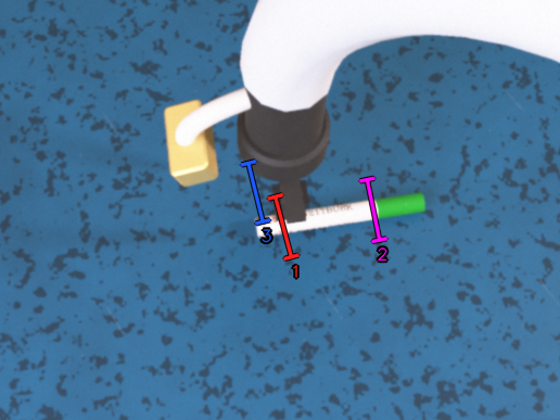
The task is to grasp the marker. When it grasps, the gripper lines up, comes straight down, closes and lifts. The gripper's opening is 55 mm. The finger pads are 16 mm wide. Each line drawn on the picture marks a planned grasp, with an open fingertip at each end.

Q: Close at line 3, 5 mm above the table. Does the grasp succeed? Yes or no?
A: No
